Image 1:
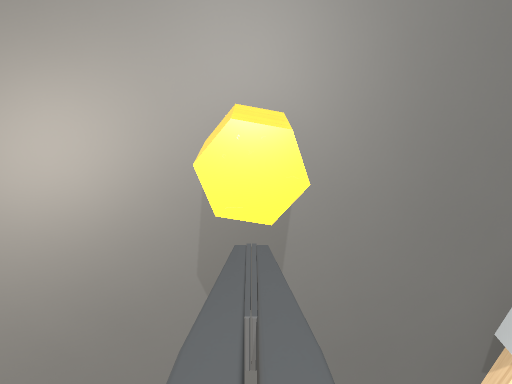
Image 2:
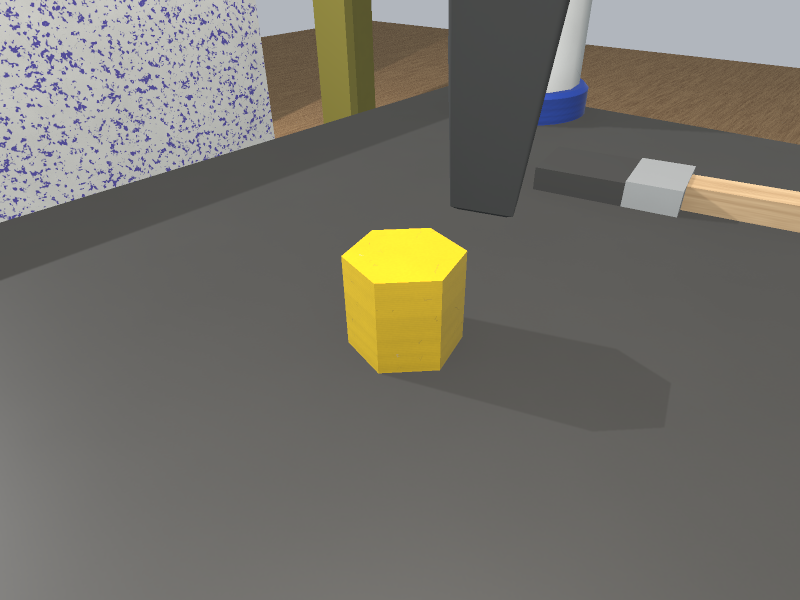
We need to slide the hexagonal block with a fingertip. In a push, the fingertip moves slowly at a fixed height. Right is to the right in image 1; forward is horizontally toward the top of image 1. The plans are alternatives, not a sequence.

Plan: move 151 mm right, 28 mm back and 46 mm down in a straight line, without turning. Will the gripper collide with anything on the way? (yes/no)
yes

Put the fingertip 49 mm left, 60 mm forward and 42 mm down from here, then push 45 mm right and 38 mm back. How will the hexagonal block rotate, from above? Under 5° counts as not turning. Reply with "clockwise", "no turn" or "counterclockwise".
counterclockwise

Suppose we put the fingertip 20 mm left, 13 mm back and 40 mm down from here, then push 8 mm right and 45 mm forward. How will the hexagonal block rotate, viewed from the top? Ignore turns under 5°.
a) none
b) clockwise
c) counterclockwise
b

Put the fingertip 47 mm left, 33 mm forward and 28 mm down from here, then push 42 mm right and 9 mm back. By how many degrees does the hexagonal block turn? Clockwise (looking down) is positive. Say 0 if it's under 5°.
0

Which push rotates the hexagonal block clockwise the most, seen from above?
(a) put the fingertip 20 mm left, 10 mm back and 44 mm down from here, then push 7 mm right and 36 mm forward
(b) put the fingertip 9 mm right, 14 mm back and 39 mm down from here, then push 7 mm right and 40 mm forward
(a)
